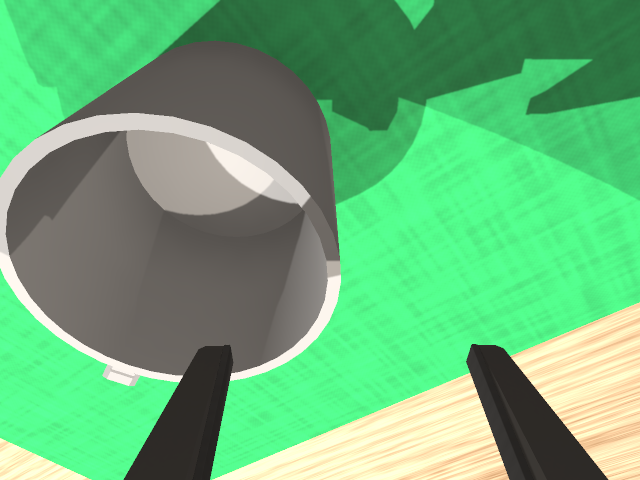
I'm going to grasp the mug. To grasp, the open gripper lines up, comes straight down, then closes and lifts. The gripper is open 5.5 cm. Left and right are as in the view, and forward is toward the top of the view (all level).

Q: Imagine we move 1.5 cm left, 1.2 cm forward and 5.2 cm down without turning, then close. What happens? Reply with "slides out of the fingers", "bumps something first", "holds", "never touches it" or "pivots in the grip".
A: holds
